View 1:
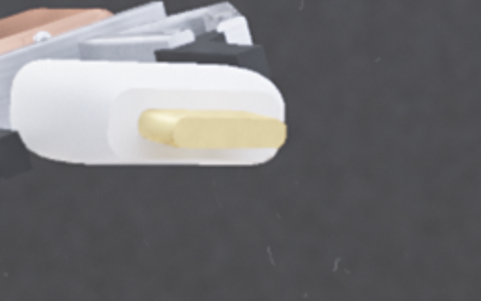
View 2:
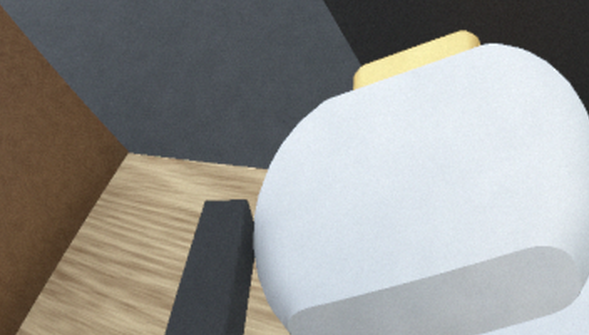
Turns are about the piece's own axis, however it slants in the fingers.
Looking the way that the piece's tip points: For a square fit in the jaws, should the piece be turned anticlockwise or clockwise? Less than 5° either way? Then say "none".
Clockwise
